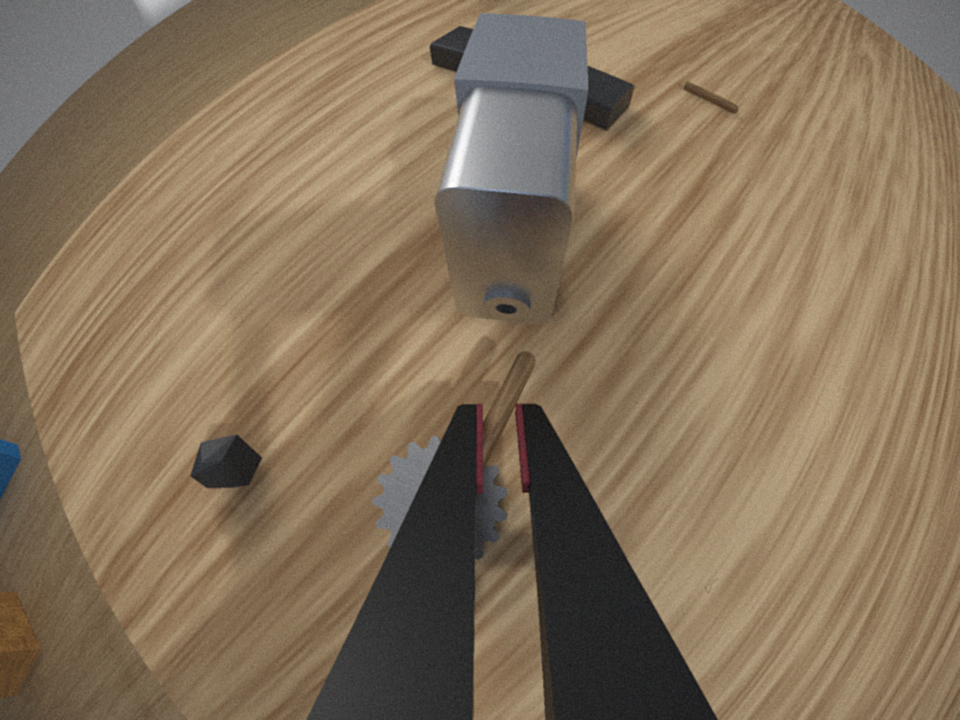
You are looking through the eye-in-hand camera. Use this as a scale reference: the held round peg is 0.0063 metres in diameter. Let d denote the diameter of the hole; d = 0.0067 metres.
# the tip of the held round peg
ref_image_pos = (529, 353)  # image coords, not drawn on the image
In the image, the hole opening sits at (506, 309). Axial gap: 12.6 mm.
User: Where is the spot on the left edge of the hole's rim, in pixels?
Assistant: (495, 307)
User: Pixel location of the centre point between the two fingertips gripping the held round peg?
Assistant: (499, 408)
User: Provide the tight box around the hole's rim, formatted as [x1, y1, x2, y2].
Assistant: [495, 304, 517, 314]
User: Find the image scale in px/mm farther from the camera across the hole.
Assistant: 1.5
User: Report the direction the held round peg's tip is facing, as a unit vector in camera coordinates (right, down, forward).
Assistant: [0.45, -0.86, 0.26]
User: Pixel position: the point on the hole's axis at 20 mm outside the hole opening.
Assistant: (497, 370)
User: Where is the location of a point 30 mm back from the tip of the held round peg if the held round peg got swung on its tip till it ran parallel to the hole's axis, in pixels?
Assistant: (516, 452)
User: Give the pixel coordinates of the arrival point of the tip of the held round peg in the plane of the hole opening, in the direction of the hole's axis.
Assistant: (533, 315)
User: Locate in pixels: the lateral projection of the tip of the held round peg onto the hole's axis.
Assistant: (501, 346)
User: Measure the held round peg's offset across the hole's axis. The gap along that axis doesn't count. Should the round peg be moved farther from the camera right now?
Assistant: No
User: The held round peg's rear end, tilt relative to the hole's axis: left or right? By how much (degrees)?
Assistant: Left, 18.2 degrees
